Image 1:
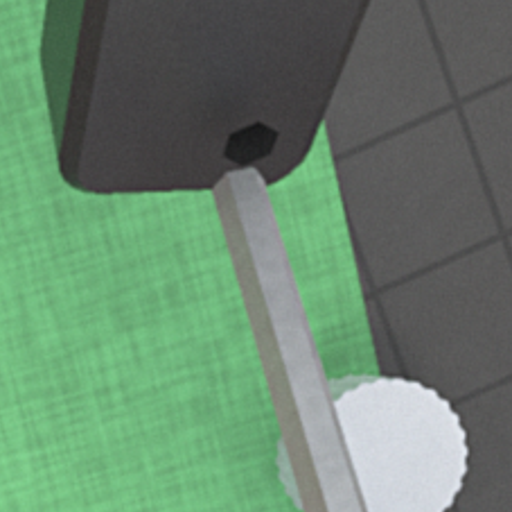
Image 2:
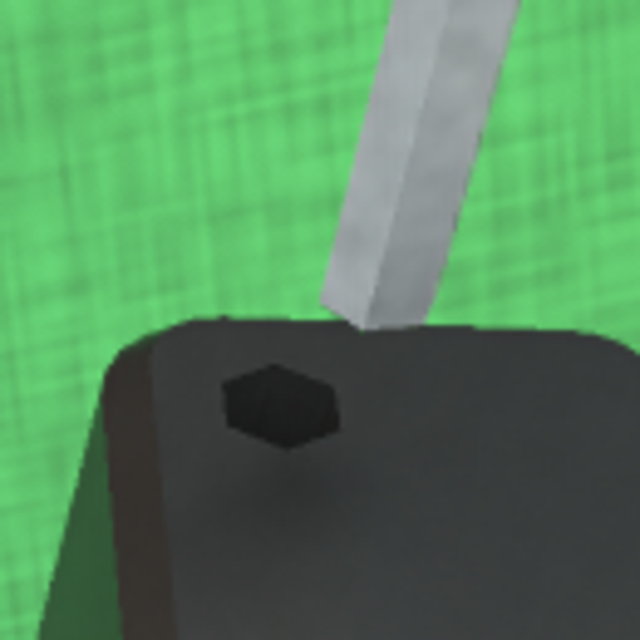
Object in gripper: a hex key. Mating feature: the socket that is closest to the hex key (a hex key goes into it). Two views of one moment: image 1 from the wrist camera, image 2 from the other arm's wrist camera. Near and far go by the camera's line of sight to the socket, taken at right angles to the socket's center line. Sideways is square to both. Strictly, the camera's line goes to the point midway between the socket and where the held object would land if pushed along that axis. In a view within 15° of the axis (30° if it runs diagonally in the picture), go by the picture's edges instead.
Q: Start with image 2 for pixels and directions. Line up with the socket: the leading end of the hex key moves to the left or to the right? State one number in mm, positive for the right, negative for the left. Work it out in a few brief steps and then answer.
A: Tip at (377, 303), socket at (281, 406)
Gap along the axis ≈ 4.7 mm
Pushed straight in, it lands at (339, 411)
Its miss has a component of 56.7 px to the right
Scale that way ≈ 26.37 px/mm
Offset = 56.7 / 26.37 = 2.2 mm
Answer: -2.2
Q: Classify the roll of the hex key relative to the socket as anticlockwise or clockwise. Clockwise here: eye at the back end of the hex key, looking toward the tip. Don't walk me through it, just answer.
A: clockwise
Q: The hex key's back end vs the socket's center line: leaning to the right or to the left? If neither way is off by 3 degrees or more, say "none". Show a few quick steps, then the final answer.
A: Tip at (377, 303)
10 mm back along its center line: (450, 29)
If it were straight, that would be at (470, 42)
The difference has a component of 23.2 px to the left
At about 30.35 px/mm, that's 23.2 / 30.35 = 0.8 mm
Its back end leans asin(0.8 / 10) = 5° that way, so its tip points to the right
Answer: left
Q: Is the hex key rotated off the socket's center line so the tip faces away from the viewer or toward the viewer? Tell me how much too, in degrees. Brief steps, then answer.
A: If it were straight, the hex key would be seen about 56° from end-on
It's seen about 59° from end-on
Its back end leans 59 - 56 = 3° away from the viewer, so its tip points toward the viewer
Answer: toward, 3 degrees
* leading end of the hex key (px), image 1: (236, 183)
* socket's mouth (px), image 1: (250, 144)
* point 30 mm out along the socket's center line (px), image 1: (332, 427)
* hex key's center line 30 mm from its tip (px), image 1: (331, 495)
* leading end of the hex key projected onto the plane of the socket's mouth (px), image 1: (225, 143)
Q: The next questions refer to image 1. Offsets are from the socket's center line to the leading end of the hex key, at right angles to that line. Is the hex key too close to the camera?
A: Yes.
